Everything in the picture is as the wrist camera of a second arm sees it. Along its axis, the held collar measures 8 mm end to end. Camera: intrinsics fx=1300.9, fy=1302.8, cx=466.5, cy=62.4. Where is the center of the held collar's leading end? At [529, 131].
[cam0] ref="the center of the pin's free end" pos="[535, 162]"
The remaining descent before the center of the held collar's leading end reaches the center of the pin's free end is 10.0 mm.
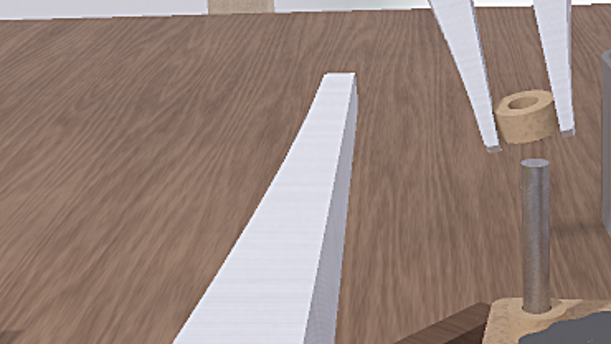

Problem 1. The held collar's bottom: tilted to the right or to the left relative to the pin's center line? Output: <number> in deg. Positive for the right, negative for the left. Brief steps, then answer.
Bottom at [529, 131]
10 mm back along its center line: [520, 94]
If it were straight, that would be at [528, 92]
The difference has a component of 7.9 px to the left
At about 4.05 px/mm, that's 7.9 / 4.05 = 2.0 mm
Its back end leans asin(2.0 / 10) = 12° that way, so its bottom points to the right
Answer: 12
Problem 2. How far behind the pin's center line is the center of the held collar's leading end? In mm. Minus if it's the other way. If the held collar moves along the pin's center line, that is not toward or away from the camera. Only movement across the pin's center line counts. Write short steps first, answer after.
Bottom at [529, 131], pin at [535, 162]
Gap along the axis ≈ 10.0 mm
Pushed straight on, it lands at [529, 169]
Its miss has a component of 6.6 px toward the viewer
Scale that way ≈ 1.21 px/mm
Offset = 6.6 / 1.21 = 5.5 mm
Answer: -5.5
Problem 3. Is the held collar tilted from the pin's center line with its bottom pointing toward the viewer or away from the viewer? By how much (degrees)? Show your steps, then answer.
If it were straight, the held collar would be seen about 74° from end-on
It's seen about 68° from end-on
Its back end leans 74 - 68 = 6° toward the viewer, so its bottom points away from the viewer
Answer: 6° away
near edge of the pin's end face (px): [535, 167]
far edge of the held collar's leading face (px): [528, 119]
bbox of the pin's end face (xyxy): [521, 158, 549, 167]
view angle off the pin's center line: 72°
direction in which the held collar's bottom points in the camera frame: [0.22, 0.92, 0.32]
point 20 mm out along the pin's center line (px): [534, 86]
